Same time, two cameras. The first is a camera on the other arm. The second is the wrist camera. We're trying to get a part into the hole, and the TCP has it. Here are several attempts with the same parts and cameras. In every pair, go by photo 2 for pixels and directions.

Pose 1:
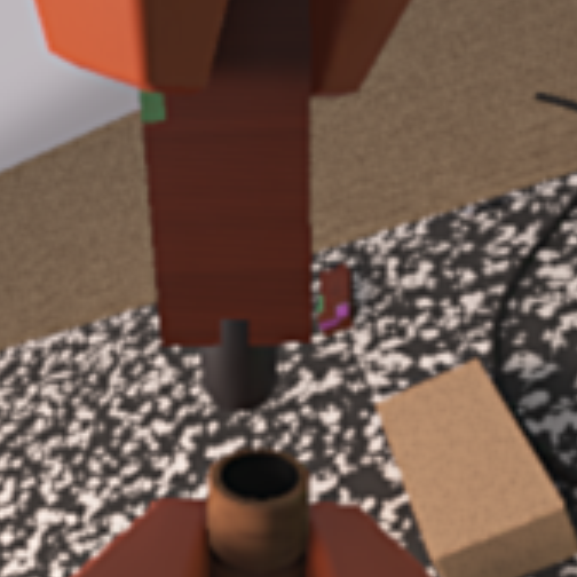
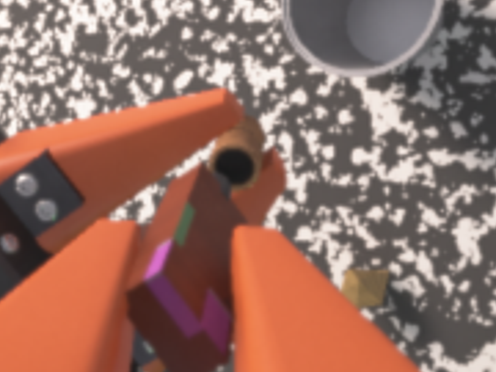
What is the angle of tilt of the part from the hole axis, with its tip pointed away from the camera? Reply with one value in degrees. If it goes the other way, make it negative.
5
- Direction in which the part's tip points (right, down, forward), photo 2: [0.18, -0.19, 0.97]
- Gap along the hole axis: 0.0124 m

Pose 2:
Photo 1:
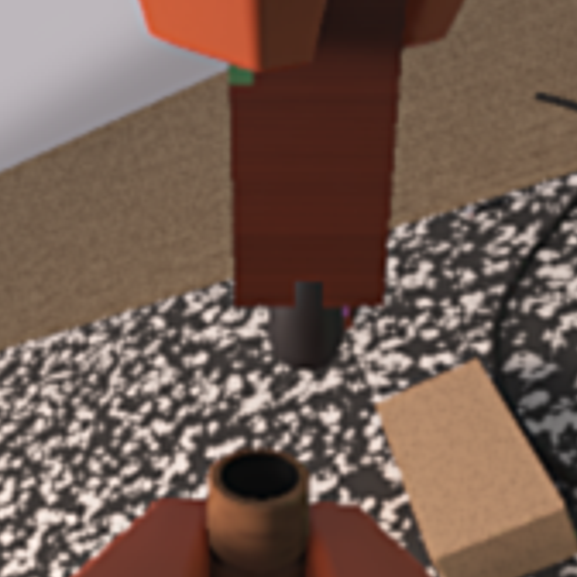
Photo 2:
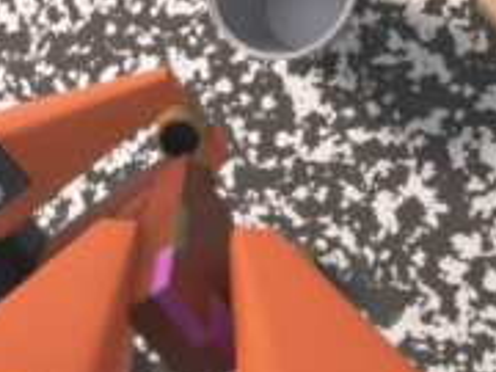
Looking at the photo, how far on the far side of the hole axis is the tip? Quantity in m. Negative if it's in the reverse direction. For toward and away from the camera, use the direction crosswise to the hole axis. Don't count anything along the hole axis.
0.0029
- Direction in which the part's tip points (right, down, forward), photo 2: [0.10, -0.25, 0.96]
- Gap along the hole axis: 0.0158 m
